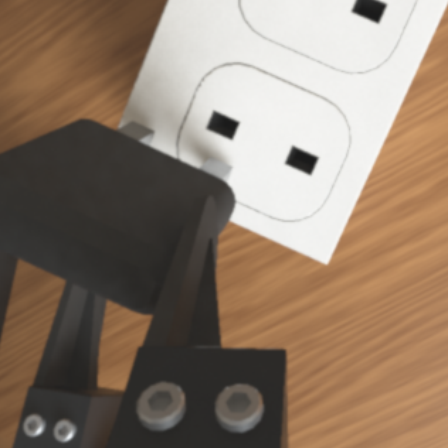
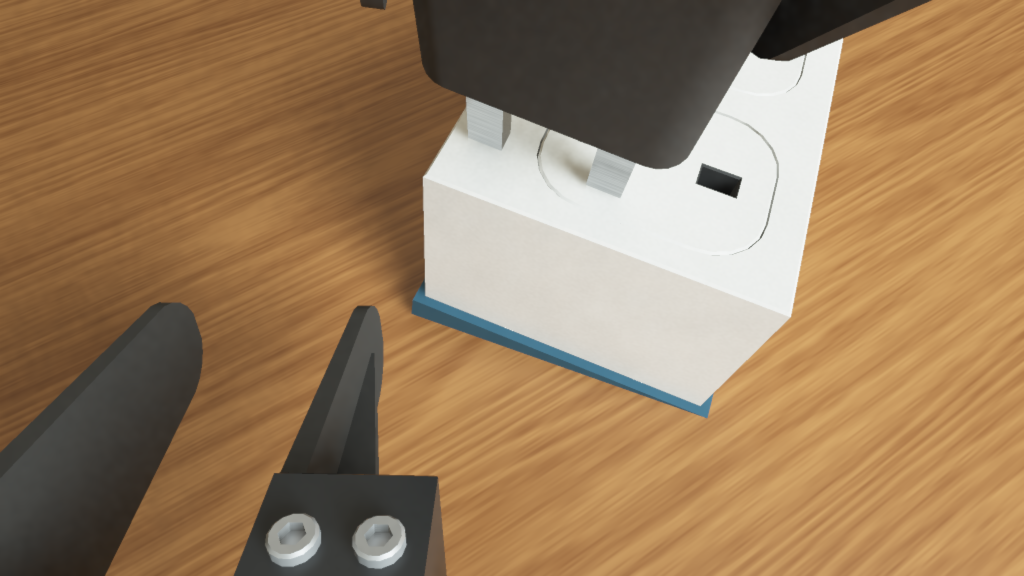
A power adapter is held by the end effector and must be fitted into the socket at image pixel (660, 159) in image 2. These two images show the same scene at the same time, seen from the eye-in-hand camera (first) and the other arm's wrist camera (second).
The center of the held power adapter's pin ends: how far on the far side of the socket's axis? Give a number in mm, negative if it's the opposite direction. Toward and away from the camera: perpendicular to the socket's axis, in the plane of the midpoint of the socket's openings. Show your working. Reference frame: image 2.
Tip at (547, 159), socket at (660, 159)
Gap along the axis ≈ 0.9 mm
Pushed straight in, it lands at (546, 163)
Its miss has a component of 38.3 px to the near side
Scale that way ≈ 4.23 px/mm
Offset = 38.3 / 4.23 = 9.1 mm
So: -9.1
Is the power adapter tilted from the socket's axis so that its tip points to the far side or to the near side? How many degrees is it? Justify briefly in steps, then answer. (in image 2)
If it were straight, the power adapter would be seen about 42° from end-on
It's seen about 29° from end-on
Its tail end leans 42 - 29 = 13° to the near side, so its tip points to the far side
So: far side, 13°
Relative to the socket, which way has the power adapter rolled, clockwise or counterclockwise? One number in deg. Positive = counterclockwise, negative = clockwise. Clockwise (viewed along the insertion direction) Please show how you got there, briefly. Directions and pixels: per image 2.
Across its tip, its midline runs from (472, 130) to (623, 190)
Matched to the socket, that would run from (472, 131) to (624, 189)
So it's rolled about 1° clockwise
So: -1
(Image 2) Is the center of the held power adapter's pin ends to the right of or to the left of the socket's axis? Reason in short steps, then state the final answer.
Tip at (547, 159), socket at (660, 159)
Gap along the axis ≈ 0.9 mm
Pushed straight in, it lands at (546, 163)
Its miss has a component of 106.4 px left
Scale that way ≈ 5.67 px/mm
Offset = 106.4 / 5.67 = 18.8 mm
So: left
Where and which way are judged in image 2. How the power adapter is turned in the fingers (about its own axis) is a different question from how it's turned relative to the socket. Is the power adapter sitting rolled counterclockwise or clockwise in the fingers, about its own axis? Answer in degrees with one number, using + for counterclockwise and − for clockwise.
-22
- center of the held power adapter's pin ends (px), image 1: (181, 150)
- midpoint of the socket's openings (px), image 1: (262, 142)
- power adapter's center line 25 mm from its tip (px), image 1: (140, 181)
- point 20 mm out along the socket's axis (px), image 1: (248, 147)
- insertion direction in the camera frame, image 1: [0.08, -0.11, 0.99]
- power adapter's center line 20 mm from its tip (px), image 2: (559, 92)
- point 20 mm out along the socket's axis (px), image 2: (699, 72)
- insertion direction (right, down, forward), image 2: [-0.10, 0.50, 0.86]
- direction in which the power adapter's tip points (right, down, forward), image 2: [-0.04, 0.30, 0.95]
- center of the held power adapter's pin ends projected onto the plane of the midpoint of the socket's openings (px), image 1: (182, 149)
